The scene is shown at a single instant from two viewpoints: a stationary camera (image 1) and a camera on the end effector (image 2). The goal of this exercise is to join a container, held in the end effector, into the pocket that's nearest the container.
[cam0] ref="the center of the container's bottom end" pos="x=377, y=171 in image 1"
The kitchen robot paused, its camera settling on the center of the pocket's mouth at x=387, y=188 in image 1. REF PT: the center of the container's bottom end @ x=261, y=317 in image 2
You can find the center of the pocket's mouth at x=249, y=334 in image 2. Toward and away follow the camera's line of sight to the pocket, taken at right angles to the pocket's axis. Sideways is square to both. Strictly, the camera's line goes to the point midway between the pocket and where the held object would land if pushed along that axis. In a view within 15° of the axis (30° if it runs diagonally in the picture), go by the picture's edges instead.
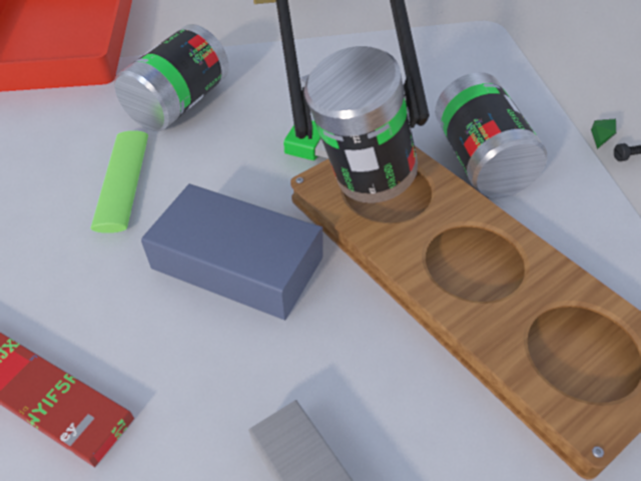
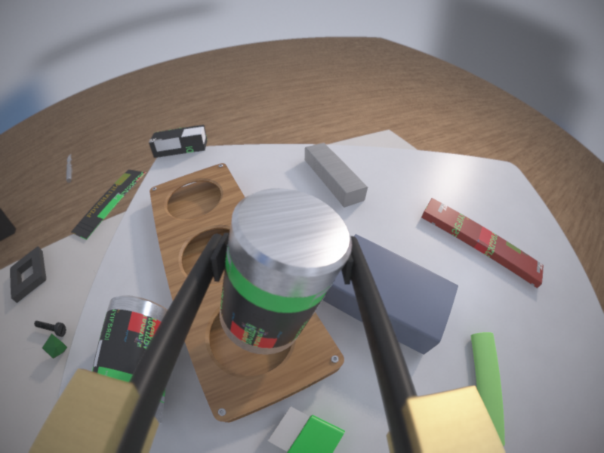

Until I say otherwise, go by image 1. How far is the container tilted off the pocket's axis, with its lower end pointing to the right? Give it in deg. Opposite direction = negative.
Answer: 12

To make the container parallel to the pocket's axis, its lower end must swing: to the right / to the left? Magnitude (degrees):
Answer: left, 12°

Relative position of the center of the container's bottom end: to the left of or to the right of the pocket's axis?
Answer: left

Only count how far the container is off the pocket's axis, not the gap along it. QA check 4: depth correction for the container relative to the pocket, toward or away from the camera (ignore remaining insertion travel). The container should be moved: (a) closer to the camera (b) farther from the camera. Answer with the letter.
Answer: b

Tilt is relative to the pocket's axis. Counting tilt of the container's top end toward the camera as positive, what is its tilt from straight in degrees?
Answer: 11°
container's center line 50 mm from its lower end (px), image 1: x=359, y=107
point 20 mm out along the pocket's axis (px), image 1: x=390, y=162
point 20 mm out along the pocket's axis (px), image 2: x=244, y=321
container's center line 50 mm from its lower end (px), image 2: x=282, y=257
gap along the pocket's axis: 18 mm
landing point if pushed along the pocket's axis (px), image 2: x=264, y=329
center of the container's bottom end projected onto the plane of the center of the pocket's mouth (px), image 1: x=375, y=195
